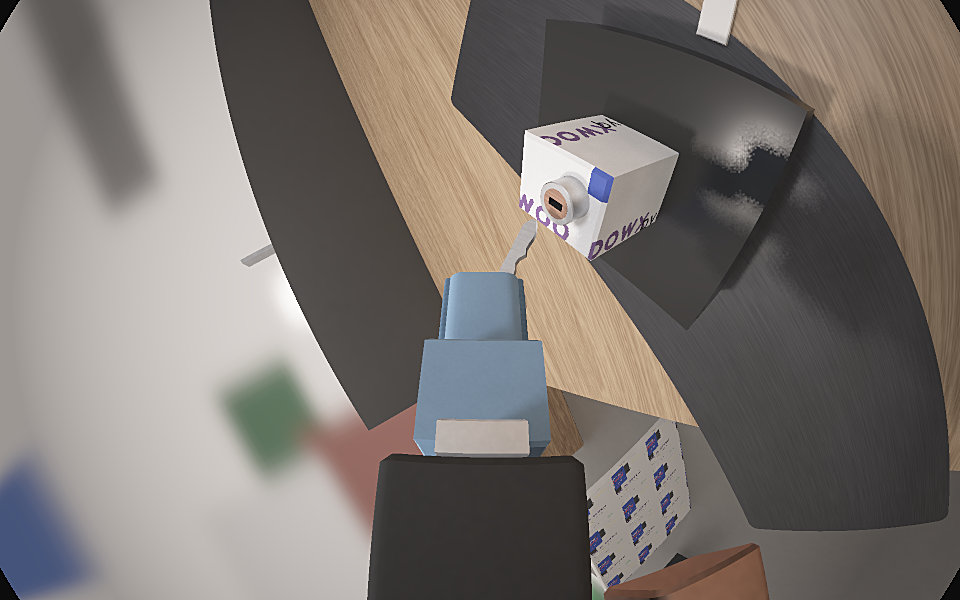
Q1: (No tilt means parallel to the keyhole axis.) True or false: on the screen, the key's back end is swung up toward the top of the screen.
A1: False
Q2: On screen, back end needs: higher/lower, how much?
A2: Higher, 34°
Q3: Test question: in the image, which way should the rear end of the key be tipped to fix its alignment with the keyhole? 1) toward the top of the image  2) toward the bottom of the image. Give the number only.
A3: 1
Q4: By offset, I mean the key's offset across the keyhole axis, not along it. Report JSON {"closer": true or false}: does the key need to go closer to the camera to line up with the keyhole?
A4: {"closer": true}
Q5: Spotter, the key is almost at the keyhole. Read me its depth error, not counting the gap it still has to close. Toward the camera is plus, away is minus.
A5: -5.2 mm
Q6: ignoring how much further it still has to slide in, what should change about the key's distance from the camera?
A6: make it closer
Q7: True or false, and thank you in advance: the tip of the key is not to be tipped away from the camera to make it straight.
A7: False
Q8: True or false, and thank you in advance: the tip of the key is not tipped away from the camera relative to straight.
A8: True
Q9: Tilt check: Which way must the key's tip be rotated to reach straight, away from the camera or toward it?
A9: The tip must be rotated 4° away from the camera.
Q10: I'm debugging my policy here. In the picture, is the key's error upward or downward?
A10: Downward
